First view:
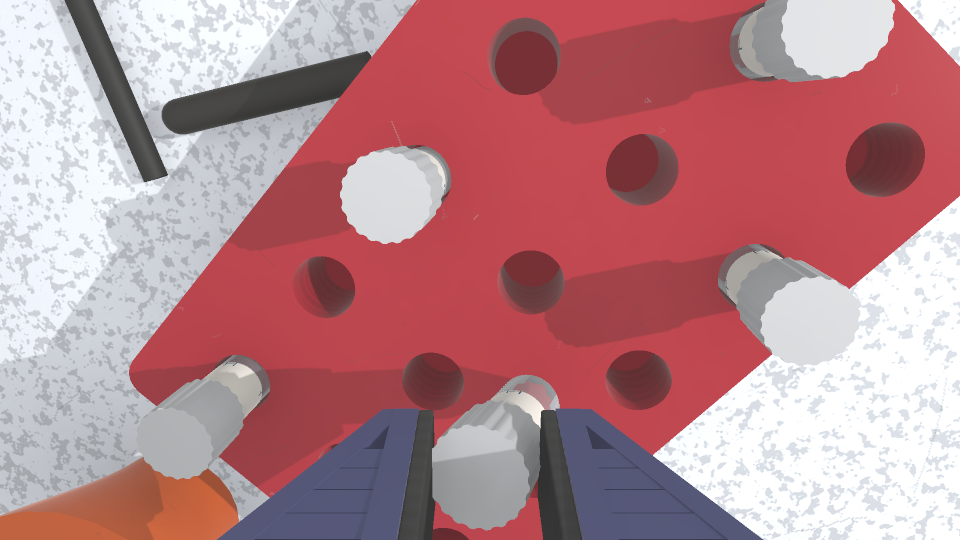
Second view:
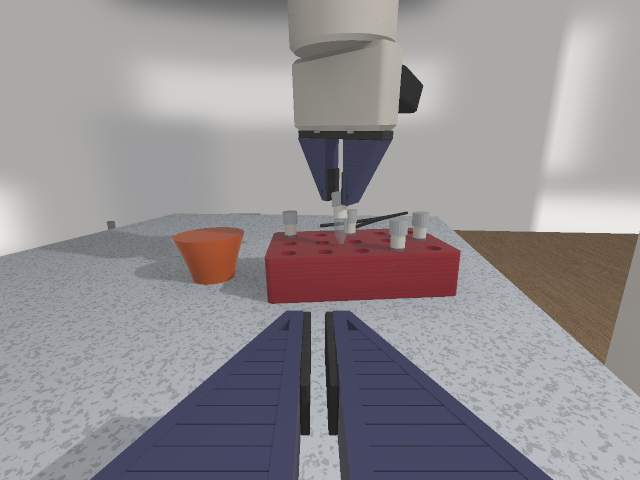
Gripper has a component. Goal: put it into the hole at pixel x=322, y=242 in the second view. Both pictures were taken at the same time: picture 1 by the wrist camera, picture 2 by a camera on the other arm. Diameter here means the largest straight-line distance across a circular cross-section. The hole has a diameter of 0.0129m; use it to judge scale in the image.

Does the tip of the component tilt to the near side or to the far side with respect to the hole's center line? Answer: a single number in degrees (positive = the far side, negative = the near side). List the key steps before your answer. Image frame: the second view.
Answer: If it were straight, the component would be seen about 75° from end-on
It's seen about 90° from end-on
Its back end leans 90 - 75 = 15° to the far side, so its tip points to the near side
=> -15

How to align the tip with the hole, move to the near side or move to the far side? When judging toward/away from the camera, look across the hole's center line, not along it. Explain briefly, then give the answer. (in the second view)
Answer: The second view: tip at (341, 244), hole at (322, 242)
The first view: tip at (539, 390), hole at (432, 381)
Let g be the gap along the axis, d the offset away from the second view's camera, and s the offset to the right in the second view
s ≈ 16.1 mm
In the second view it looks -1.6 mm out along the axis: 0.97 g + 0.25 d - 0.01 s = -1.6
In the first view it looks 20.2 mm across the axis (right is positive): -0.89 d + 0.46 s = 20.2
Solving: g = 2.2 mm, d = -14.4 mm
=> far side
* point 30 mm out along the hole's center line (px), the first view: (400, 464)
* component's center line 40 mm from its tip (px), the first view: (484, 467)
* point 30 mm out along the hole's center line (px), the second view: (322, 209)
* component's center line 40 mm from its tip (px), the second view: (340, 196)
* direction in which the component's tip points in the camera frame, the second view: [0.03, 1.00, -0.01]
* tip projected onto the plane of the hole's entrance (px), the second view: (341, 246)
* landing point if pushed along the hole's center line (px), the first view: (539, 385)

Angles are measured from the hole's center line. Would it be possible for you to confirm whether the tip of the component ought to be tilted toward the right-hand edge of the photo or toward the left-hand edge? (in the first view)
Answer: It ought to be tilted toward the left-hand edge.

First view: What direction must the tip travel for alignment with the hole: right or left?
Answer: left
